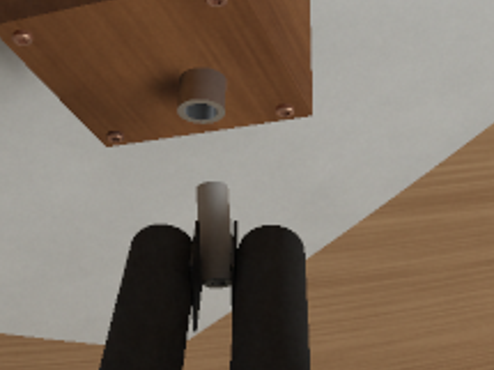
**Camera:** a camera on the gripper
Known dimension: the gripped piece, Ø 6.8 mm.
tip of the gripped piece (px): (212, 187)
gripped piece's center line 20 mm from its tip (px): (218, 276)
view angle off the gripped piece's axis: 67°
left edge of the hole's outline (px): (184, 111)
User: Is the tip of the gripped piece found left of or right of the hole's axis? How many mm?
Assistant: right, 3.1 mm
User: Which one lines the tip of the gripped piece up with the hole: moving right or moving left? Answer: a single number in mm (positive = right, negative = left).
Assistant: -3.1
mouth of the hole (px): (201, 111)
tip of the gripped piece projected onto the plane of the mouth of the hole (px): (215, 112)
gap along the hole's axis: 18.7 mm
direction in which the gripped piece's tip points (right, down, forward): [-0.09, -0.85, 0.53]
